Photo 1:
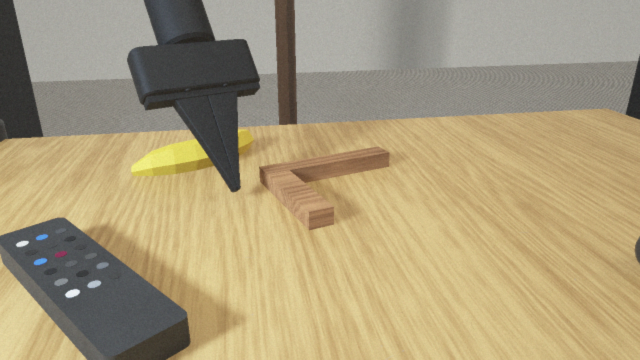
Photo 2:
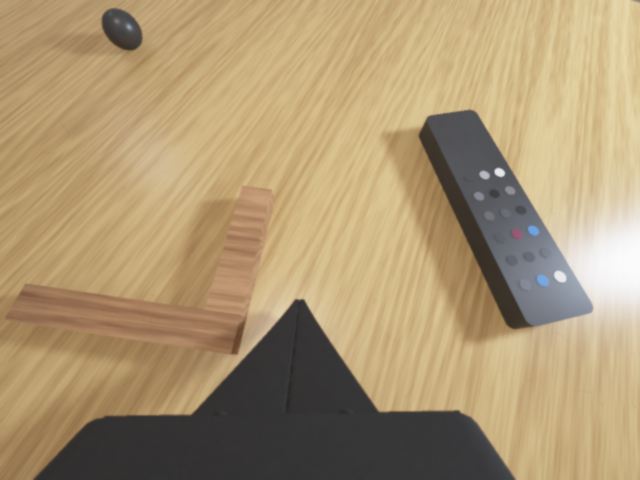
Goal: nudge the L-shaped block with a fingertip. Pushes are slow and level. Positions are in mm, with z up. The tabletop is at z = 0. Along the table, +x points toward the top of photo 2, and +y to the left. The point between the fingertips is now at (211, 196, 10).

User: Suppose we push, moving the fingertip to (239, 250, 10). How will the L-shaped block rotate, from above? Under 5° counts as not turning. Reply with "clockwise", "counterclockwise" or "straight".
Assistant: counterclockwise

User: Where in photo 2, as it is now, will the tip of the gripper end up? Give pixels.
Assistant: (216, 262)

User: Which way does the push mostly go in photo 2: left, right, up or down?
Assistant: left

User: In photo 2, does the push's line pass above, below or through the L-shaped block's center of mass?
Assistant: Above it

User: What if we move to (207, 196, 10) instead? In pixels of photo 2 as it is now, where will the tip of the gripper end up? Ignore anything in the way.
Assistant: (299, 313)

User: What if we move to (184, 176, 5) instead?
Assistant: (333, 354)
